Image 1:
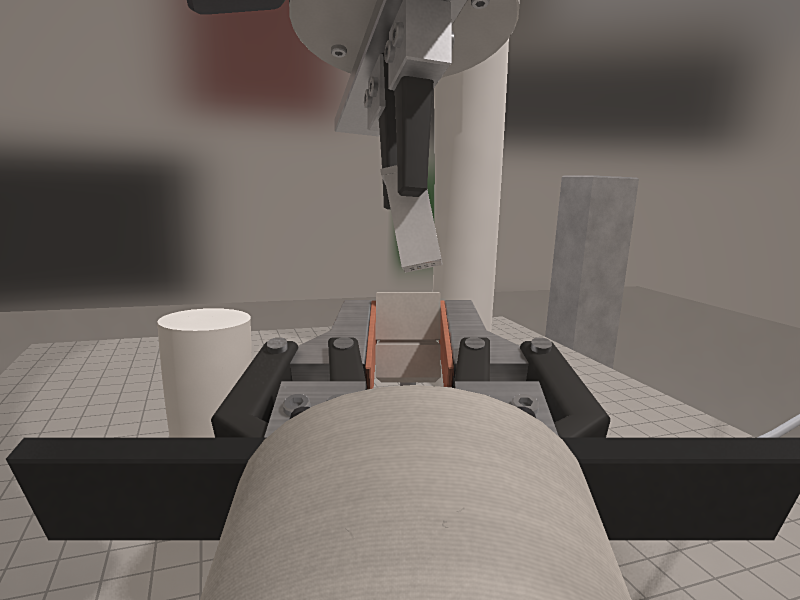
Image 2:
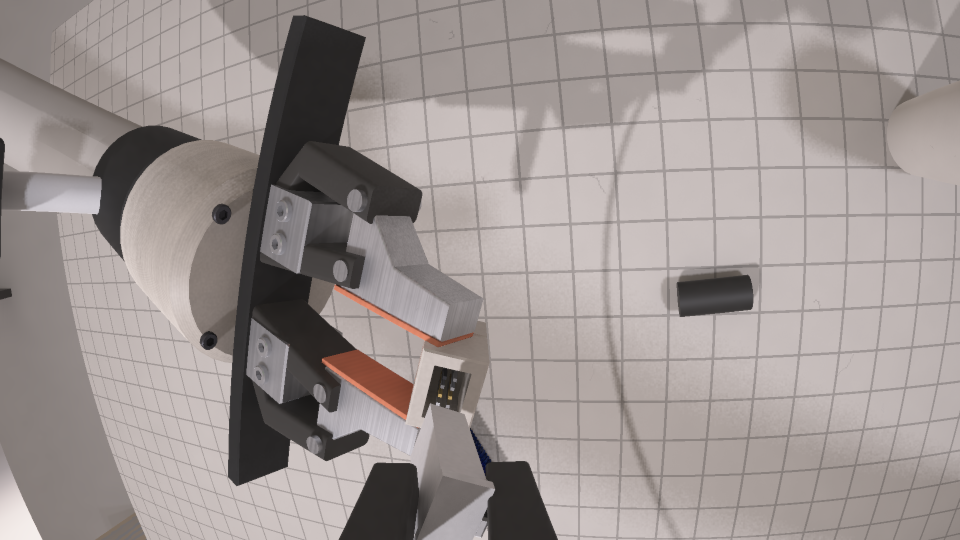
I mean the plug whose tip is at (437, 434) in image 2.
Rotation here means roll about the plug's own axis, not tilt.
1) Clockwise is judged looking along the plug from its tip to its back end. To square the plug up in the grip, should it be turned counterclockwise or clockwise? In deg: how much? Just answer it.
Clockwise, 22°
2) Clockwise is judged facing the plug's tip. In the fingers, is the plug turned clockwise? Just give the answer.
No
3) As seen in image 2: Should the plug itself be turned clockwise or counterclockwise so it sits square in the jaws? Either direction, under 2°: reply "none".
Counterclockwise
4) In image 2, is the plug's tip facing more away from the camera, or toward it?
Away
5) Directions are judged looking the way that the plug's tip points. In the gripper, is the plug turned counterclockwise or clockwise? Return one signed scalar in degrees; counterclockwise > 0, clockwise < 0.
-22
